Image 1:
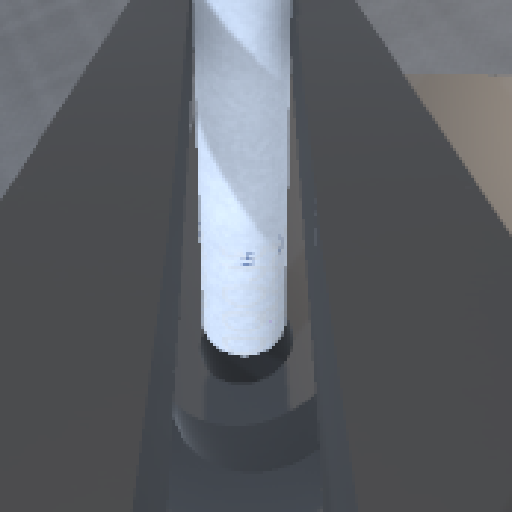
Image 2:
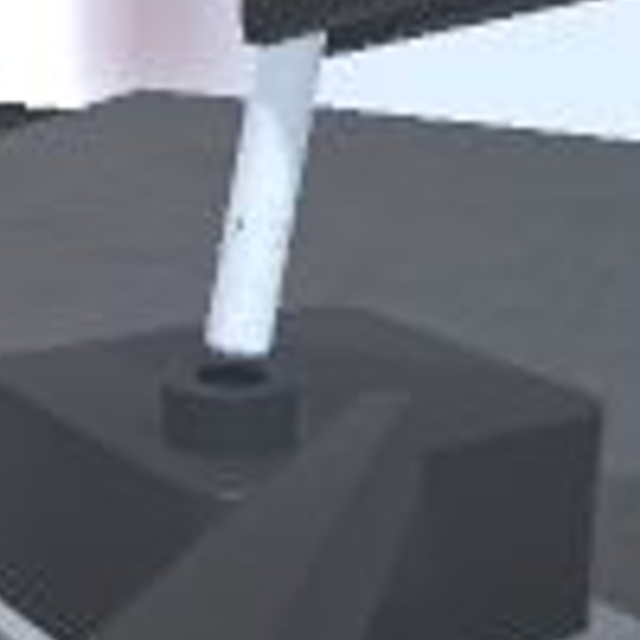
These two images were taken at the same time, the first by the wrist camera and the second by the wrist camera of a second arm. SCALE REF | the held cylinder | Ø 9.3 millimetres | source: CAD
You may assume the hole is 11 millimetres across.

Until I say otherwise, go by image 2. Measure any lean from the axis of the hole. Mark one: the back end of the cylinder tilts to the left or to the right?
right

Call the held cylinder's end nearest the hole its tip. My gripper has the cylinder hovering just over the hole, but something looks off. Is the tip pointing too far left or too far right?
Too far left.

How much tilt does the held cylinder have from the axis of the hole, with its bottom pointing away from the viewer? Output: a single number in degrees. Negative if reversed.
-8

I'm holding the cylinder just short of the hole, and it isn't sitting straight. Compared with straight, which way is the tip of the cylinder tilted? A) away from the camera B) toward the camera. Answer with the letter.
B
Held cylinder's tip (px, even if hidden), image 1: (244, 327)
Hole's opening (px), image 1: (246, 342)
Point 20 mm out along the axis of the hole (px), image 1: (210, 230)
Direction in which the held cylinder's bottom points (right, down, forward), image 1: [0.02, 0.79, 0.61]
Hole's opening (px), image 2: (231, 375)
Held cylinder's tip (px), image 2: (236, 352)
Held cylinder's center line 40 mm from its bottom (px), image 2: (285, 78)
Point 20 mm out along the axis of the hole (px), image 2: (234, 240)
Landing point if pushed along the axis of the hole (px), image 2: (235, 375)
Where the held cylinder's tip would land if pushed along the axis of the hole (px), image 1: (250, 346)
